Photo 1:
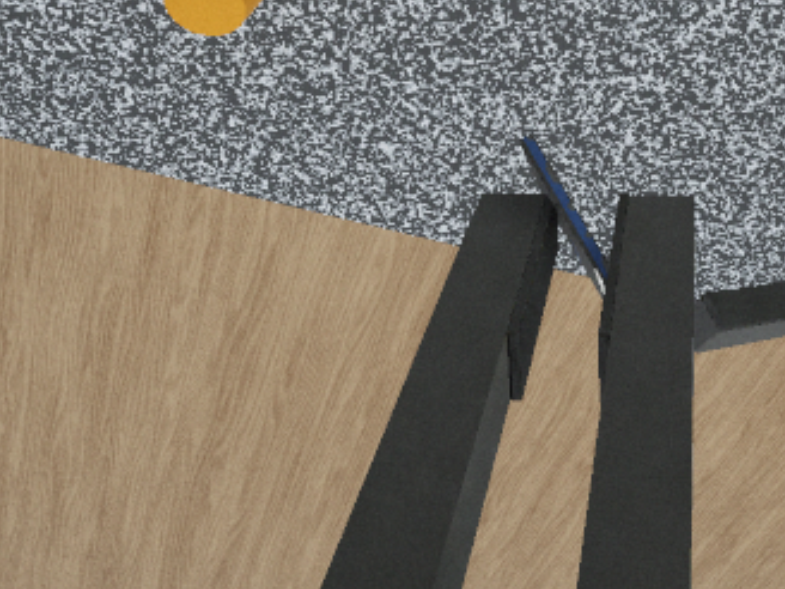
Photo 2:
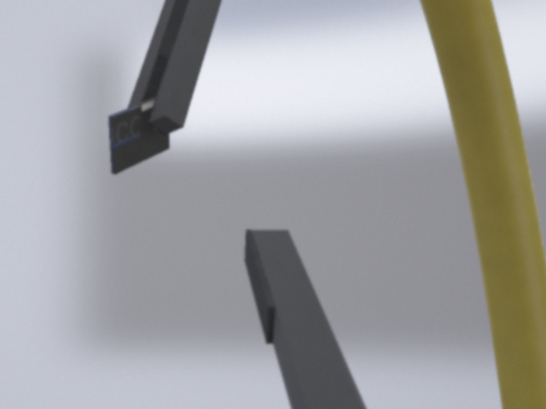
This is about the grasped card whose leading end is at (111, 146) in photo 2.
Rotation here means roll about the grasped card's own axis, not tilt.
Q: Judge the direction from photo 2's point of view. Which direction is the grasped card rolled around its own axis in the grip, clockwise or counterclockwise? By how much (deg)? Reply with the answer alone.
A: 32° clockwise
